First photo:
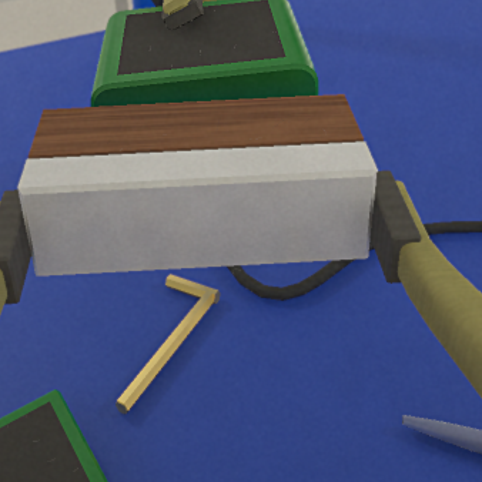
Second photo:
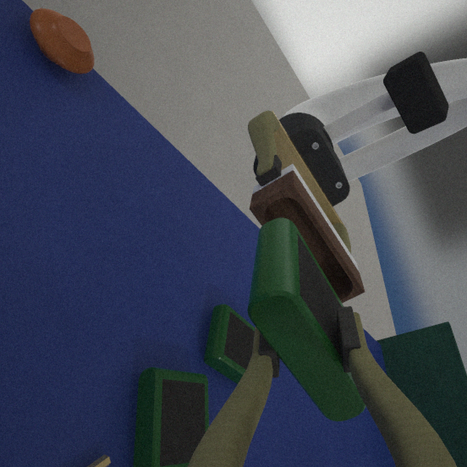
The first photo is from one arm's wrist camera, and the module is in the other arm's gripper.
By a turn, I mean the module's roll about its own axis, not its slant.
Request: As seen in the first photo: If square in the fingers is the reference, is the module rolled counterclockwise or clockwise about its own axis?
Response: clockwise

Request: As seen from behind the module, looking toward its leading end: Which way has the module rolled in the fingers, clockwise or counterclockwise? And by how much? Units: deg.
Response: counterclockwise, 23.9°

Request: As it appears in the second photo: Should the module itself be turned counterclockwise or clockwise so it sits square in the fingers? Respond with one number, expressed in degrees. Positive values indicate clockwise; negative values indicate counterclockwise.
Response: 23.9
